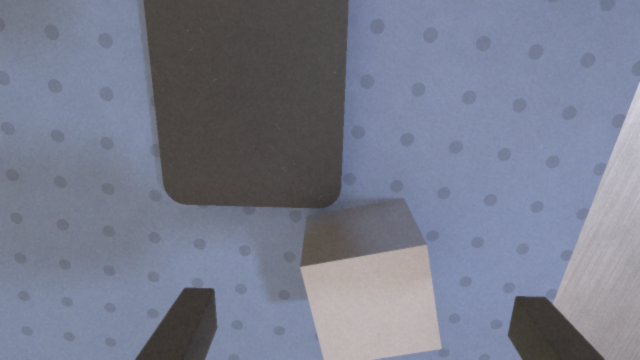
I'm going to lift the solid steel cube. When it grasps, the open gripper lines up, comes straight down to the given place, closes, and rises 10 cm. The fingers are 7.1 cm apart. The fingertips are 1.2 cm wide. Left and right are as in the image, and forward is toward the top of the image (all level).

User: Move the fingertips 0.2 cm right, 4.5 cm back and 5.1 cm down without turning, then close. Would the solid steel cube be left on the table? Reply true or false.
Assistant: true
